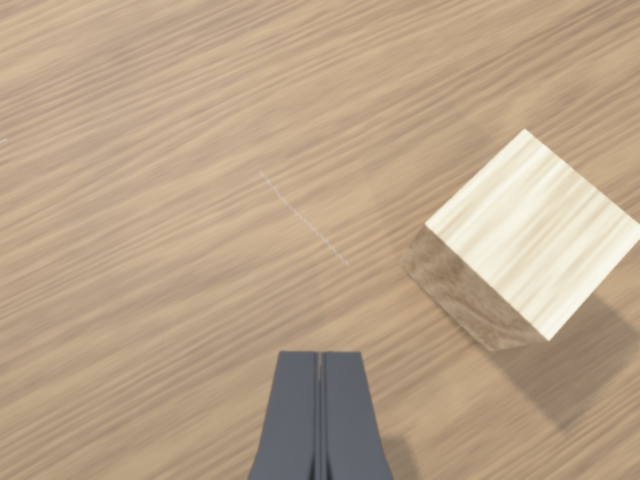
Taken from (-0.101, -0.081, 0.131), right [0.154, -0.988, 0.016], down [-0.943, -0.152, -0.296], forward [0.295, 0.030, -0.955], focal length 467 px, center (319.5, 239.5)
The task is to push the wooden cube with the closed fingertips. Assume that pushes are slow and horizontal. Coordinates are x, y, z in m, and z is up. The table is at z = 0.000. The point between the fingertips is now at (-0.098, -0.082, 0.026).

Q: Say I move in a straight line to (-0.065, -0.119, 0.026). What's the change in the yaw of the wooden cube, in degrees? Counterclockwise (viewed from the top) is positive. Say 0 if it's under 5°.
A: 0

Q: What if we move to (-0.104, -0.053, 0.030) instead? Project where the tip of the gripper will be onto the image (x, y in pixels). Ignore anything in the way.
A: (177, 380)

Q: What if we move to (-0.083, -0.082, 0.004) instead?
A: (327, 317)
